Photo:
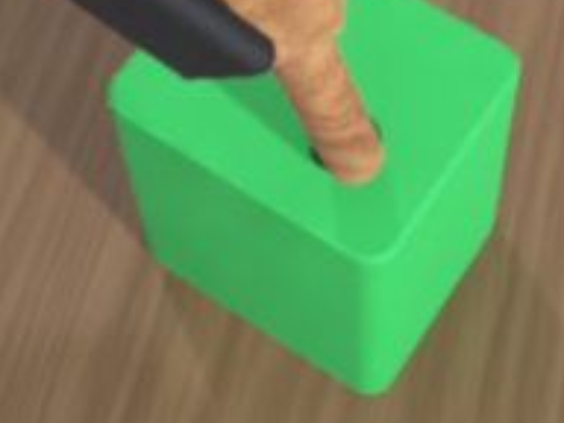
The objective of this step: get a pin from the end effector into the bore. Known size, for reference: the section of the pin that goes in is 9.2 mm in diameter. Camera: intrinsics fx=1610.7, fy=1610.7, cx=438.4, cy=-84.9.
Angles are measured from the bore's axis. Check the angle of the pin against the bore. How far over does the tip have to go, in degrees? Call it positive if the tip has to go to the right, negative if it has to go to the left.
-10°

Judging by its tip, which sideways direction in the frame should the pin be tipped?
Left

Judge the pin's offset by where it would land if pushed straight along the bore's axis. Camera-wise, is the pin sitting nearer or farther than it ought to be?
nearer

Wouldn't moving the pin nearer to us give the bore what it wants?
No

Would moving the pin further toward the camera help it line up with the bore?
No

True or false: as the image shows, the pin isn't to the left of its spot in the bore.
True

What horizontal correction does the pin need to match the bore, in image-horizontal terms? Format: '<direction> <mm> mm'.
left 1.5 mm

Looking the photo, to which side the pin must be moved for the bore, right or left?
Left

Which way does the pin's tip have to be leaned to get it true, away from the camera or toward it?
Toward

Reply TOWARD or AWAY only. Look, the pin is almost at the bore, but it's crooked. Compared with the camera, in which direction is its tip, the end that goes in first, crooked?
AWAY

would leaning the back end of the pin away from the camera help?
yes
